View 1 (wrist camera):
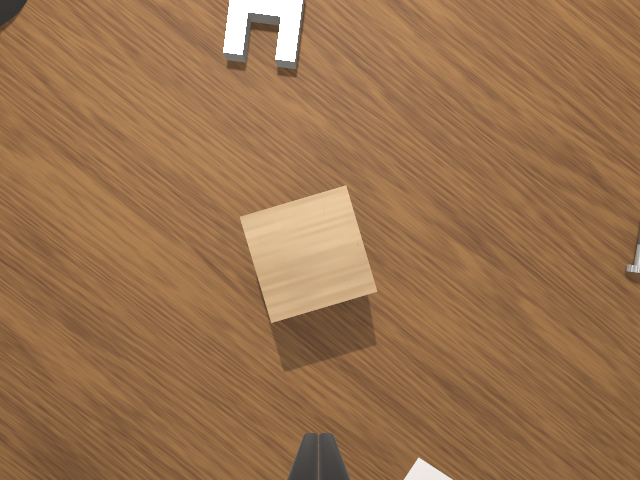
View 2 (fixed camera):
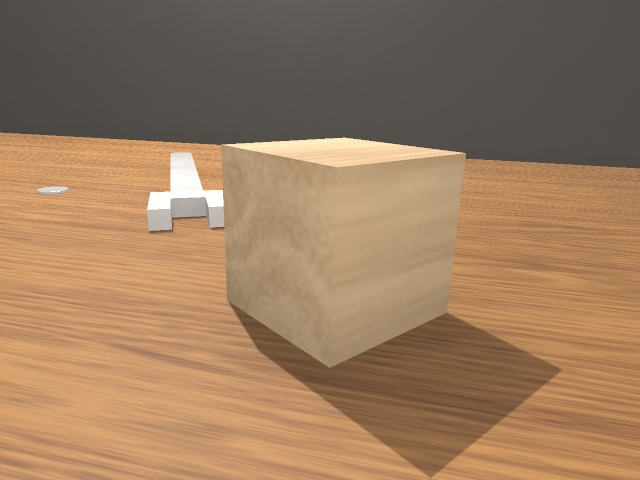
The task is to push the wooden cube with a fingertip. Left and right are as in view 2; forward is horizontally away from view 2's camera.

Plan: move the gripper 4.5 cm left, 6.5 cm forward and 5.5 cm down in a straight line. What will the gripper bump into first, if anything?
Nothing
